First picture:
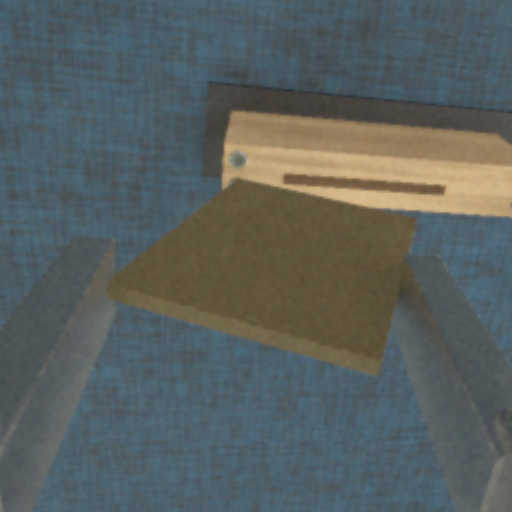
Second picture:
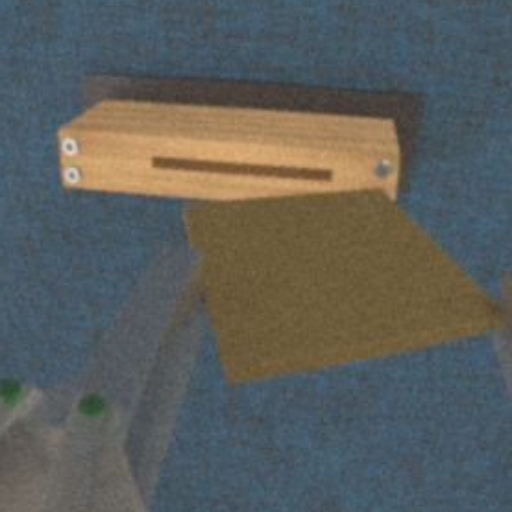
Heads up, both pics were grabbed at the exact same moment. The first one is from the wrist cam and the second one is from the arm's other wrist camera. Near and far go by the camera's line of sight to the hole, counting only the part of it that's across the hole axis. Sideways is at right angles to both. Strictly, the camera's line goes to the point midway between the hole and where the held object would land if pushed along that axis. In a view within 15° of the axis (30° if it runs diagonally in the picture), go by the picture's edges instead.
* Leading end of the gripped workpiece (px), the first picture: [324, 202]
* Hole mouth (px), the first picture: [366, 184]
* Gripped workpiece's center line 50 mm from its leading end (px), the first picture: [274, 272]
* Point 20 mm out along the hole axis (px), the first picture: [375, 207]
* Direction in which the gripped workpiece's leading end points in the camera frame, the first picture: [0.25, -0.31, 0.92]
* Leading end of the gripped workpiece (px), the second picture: [286, 201]
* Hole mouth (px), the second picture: [239, 169]
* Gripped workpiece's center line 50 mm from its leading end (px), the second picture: [340, 287]
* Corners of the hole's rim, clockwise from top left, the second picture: [151, 156], [332, 169], [331, 182], [152, 168]
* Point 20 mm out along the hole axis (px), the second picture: [228, 191]
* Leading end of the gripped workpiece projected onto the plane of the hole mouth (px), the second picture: [292, 176]
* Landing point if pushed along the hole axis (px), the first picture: [318, 178]
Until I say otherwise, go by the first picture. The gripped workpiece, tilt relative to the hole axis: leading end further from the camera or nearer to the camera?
Further
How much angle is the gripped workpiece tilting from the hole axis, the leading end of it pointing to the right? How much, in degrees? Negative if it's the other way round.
19
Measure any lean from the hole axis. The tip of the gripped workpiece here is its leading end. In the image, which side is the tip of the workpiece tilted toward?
Right
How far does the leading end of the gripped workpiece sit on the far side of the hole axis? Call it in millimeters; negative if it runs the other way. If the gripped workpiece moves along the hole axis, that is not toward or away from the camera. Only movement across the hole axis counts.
-8.8
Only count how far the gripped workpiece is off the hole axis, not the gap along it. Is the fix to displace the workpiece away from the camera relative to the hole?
Yes
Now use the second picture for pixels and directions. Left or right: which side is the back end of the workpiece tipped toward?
Right
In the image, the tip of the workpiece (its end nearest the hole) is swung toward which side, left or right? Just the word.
left
